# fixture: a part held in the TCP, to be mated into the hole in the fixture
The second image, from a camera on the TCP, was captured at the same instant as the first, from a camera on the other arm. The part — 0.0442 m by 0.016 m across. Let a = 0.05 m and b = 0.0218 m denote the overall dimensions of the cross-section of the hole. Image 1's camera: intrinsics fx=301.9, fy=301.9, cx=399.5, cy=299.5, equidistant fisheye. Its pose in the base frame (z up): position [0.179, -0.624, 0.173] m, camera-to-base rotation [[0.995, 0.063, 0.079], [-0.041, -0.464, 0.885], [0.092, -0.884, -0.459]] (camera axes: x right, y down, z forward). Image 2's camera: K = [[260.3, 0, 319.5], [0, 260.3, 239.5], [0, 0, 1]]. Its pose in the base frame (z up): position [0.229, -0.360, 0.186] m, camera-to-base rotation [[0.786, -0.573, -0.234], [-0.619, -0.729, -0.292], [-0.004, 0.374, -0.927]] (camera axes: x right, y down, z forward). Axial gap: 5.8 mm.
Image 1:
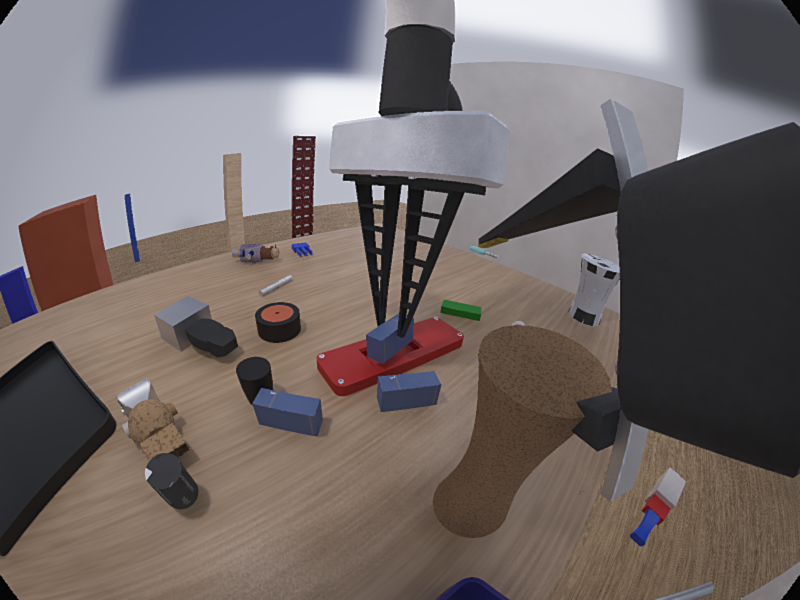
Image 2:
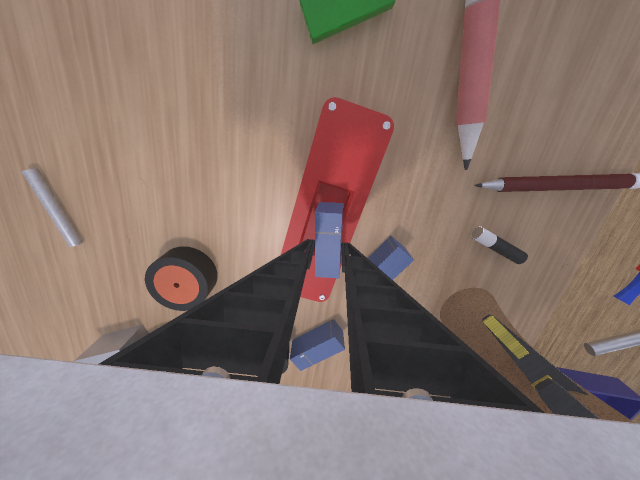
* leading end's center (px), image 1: (391, 348)
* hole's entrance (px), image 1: (391, 348)
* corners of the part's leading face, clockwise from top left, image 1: (367, 357), (399, 334), (413, 339), (382, 364)
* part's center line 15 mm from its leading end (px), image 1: (391, 333)
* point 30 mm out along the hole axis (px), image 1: (394, 319)
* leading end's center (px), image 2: (330, 233)
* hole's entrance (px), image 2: (324, 222)
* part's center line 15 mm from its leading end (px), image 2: (328, 242)
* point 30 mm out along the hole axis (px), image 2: (325, 238)
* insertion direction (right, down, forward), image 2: [0.00, -0.37, 0.93]
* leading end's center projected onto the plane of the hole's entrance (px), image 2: (330, 230)
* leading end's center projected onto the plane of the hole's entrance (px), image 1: (391, 353)

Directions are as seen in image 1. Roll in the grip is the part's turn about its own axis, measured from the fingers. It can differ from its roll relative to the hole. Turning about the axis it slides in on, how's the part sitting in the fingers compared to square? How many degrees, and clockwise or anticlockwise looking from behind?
4 degrees anticlockwise

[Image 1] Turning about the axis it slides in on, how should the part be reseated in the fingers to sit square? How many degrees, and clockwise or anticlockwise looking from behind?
4 degrees clockwise

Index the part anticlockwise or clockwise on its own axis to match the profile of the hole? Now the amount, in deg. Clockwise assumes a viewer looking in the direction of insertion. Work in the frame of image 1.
clockwise, 17°

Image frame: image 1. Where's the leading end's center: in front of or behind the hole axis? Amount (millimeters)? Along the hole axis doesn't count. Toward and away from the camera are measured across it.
in front, 7 mm

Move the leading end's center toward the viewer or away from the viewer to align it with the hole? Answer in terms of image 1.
away

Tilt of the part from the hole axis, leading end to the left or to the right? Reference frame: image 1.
right

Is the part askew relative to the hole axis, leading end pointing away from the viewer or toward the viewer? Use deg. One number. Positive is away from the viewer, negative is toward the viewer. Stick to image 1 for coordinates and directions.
-2
